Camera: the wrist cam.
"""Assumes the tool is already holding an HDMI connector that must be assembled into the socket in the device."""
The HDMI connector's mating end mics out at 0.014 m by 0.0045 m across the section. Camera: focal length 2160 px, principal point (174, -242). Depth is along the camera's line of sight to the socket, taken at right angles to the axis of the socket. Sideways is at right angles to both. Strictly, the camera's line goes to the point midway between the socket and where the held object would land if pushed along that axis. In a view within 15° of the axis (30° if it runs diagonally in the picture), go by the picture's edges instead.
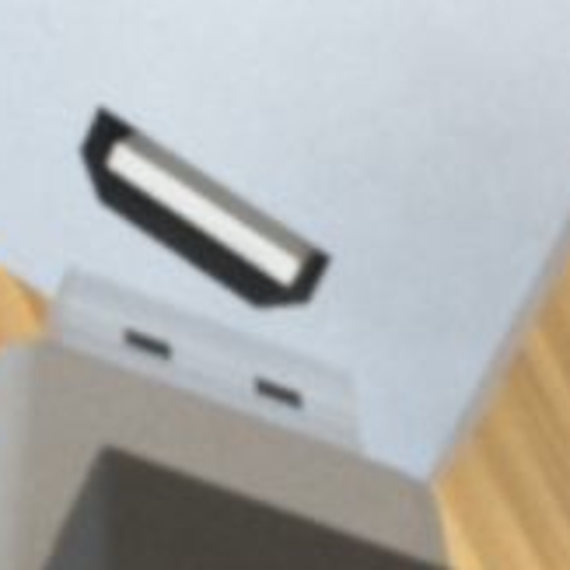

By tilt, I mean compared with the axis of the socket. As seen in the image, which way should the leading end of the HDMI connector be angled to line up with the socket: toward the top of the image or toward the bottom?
bottom

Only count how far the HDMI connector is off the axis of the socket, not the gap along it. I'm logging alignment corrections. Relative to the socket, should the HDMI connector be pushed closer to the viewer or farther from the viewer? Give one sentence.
It should be pushed farther from the viewer.

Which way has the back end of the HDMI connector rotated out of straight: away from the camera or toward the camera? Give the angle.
Toward the camera, 12.4°

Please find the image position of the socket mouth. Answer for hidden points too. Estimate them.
(195, 217)

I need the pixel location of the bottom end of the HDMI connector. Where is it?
(192, 355)

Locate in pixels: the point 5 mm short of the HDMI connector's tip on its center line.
(193, 419)

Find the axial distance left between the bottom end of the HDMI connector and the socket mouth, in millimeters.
11 mm

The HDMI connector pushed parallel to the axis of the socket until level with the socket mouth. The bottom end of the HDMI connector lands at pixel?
(280, 279)

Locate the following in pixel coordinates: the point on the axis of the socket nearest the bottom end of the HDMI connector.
(99, 286)
